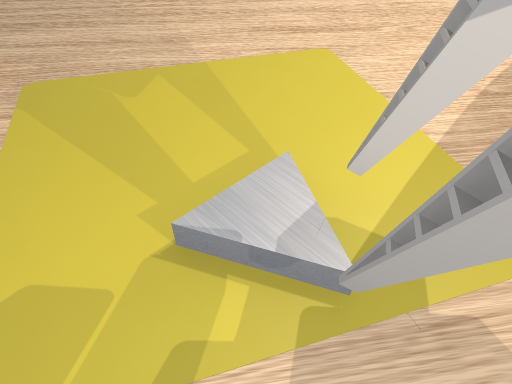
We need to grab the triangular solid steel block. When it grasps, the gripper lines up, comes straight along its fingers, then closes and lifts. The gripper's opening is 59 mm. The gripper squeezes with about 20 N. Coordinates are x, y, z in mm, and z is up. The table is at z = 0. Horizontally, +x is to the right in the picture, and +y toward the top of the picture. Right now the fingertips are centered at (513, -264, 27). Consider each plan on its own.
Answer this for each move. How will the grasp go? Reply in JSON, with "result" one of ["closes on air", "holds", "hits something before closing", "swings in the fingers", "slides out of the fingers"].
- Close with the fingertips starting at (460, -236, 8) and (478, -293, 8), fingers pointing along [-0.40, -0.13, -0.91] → {"result": "hits something before closing"}
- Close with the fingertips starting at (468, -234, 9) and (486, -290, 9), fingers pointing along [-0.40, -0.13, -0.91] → {"result": "hits something before closing"}
